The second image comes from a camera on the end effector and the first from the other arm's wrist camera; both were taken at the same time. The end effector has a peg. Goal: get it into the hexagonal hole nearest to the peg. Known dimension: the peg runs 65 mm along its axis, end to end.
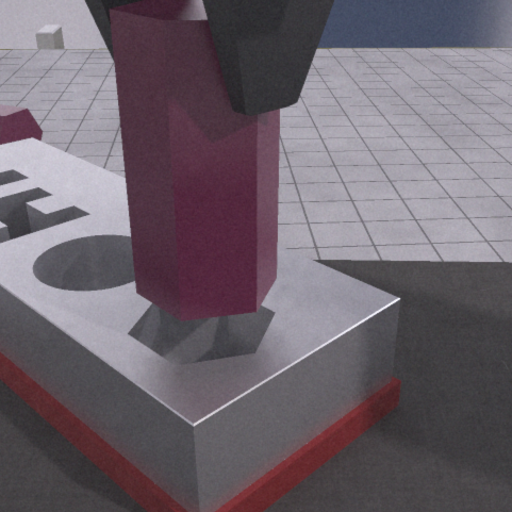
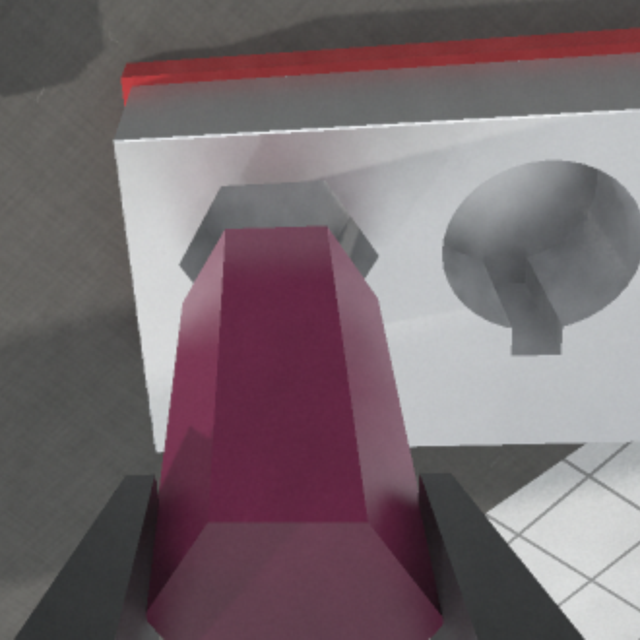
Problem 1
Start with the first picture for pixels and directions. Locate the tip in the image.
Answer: [208, 285]
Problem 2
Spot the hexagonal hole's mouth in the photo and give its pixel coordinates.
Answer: [203, 322]
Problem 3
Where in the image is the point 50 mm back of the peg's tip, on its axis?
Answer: [201, 83]
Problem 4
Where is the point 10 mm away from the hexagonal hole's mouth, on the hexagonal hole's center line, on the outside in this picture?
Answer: [201, 289]
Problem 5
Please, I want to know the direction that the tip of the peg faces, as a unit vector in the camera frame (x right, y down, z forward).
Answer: [-0.03, 0.87, 0.49]
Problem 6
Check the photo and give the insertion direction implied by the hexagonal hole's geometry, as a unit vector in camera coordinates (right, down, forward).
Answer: [-0.02, 0.87, 0.49]
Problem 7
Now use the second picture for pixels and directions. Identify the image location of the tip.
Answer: [279, 300]
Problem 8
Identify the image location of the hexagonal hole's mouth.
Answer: [277, 260]
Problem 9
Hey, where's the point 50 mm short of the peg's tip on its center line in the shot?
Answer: [287, 518]
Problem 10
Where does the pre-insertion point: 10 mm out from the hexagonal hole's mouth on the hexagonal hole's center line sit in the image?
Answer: [279, 289]
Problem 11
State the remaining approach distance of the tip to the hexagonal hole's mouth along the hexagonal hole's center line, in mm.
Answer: 10 mm
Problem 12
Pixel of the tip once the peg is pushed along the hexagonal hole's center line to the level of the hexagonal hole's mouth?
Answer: [277, 270]
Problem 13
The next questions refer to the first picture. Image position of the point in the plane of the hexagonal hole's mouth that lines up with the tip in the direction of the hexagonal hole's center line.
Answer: [210, 319]
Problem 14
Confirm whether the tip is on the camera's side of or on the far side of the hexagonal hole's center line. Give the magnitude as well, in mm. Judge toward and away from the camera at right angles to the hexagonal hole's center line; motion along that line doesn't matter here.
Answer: far side, 1 mm
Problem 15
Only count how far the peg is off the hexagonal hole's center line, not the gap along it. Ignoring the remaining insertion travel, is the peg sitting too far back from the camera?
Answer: Yes.
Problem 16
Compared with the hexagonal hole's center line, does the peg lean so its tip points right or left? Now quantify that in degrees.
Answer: left, 1 degree
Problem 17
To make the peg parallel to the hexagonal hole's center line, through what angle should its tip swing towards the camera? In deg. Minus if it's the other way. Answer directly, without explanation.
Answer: 0
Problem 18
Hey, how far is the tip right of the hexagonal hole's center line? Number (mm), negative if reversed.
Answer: +2
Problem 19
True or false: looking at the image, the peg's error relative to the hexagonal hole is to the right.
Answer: True
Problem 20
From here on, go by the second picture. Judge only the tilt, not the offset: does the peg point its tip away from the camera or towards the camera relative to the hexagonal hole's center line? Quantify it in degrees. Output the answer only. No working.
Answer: towards, 1 degree
